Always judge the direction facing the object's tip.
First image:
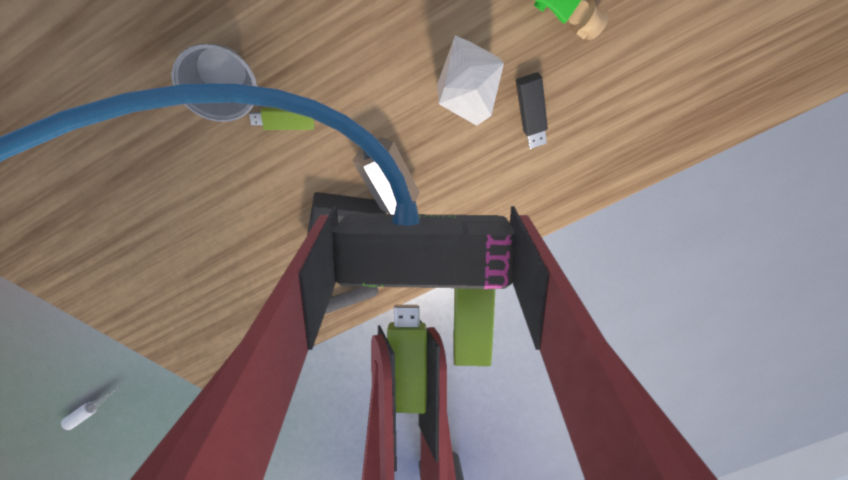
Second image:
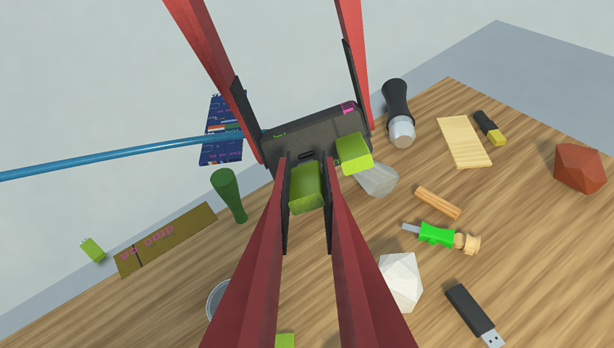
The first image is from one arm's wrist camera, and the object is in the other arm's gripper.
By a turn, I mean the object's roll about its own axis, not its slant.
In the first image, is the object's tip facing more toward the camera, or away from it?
toward

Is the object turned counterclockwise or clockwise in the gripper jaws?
clockwise

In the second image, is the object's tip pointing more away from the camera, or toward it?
away
